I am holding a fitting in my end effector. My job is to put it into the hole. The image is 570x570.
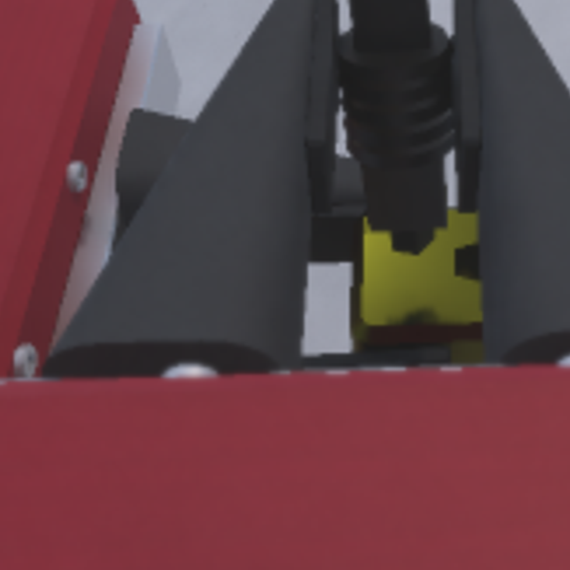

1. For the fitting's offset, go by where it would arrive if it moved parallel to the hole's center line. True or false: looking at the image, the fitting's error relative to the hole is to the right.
False

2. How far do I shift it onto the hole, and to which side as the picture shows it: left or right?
10.4 mm to the right

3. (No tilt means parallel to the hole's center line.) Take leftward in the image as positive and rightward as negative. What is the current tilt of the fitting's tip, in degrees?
-4°

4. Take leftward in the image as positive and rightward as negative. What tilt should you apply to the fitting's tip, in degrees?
4°

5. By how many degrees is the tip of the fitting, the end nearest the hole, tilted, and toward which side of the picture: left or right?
4° to the right

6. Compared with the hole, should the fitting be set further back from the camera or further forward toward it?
Further back

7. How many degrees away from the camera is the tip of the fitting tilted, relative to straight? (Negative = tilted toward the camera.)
-11°
